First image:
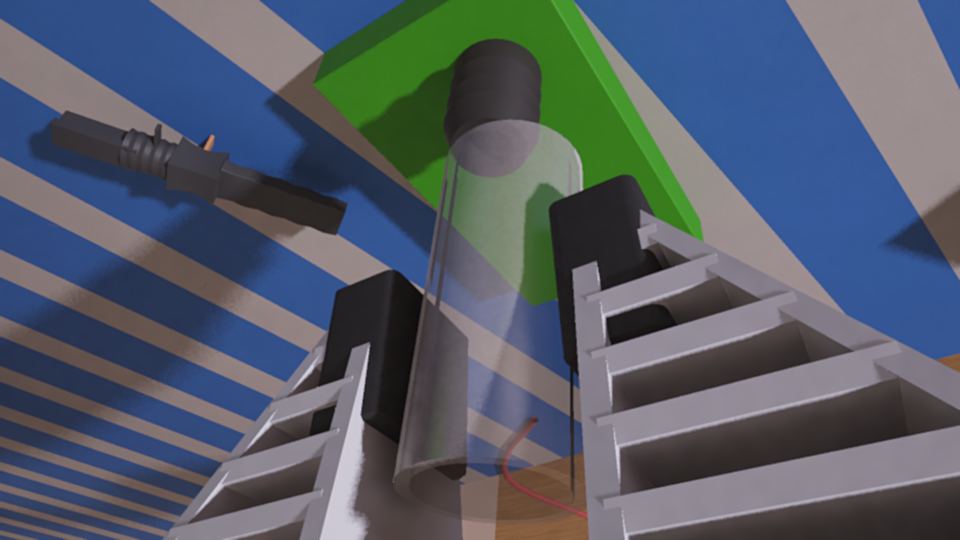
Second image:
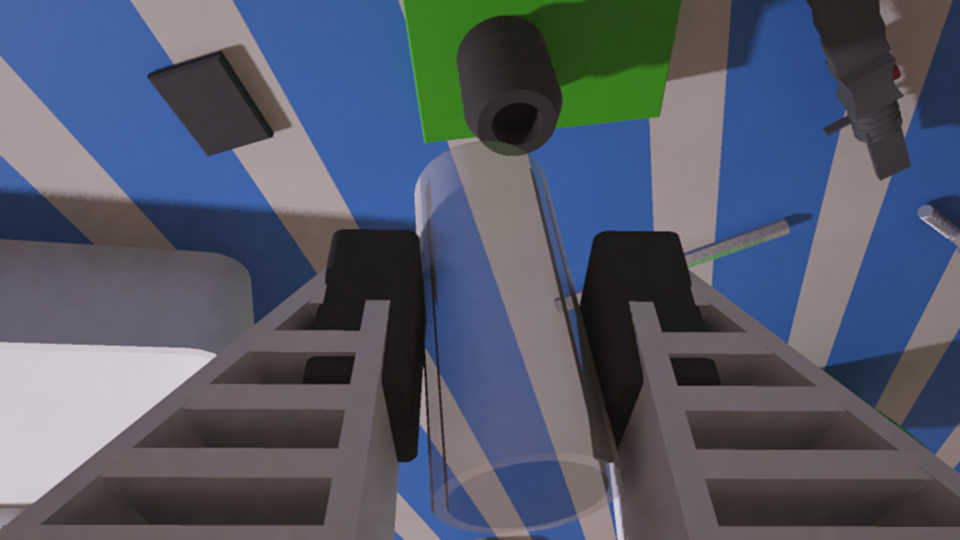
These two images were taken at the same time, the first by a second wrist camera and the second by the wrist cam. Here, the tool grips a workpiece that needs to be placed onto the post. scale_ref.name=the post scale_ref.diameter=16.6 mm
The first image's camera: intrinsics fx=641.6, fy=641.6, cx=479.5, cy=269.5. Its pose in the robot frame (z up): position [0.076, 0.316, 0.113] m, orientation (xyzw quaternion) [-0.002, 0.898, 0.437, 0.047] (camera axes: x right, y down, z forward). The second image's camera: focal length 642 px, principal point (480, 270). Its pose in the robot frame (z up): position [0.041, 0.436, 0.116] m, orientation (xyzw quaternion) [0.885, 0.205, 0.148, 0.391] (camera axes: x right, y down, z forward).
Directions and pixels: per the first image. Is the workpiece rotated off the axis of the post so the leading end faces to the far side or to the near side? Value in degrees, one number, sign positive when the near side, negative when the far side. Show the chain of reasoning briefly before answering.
Leading end at (513, 172)
30 mm back along its center line: (500, 349)
If it were straight, that would be at (499, 347)
The difference has a component of 1.2 px to the far side
At about 4.39 px/mm, that's 1.2 / 4.39 = 0.3 mm
Its rear end leans asin(0.3 / 30) = 1° that way, so its leading end points to the near side
Answer: 1
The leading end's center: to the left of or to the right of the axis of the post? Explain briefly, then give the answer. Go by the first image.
Leading end at (513, 172), post at (489, 149)
Gap along the axis ≈ 12.2 mm
Pushed straight on, it lands at (517, 119)
Its miss has a component of 25.2 px right
Scale that way ≈ 6.14 px/mm
Offset = 25.2 / 6.14 = 4.1 mm
Answer: right
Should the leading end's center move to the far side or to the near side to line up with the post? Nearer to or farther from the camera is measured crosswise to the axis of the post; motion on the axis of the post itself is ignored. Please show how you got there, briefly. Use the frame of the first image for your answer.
The first image: leading end at (513, 172), post at (489, 149)
The second image: leading end at (481, 193), post at (517, 124)
Let g be the gap along the axis, d the offset away from the first image's camera, and s the offset to the right in the first image
s ≈ 4.1 mm
In the first image it looks 3.0 mm out along the axis: 0.66 g + 0.75 d - 0.02 s = 3.0
In the second image it looks 8.7 mm out along the axis: 0.61 g - 0.54 d - 0.58 s = 8.7
Solving: g = 12.3 mm, d = -6.7 mm
Answer: far side
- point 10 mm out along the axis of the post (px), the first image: (484, 191)
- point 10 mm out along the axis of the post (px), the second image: (526, 164)
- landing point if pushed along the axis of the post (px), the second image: (473, 143)
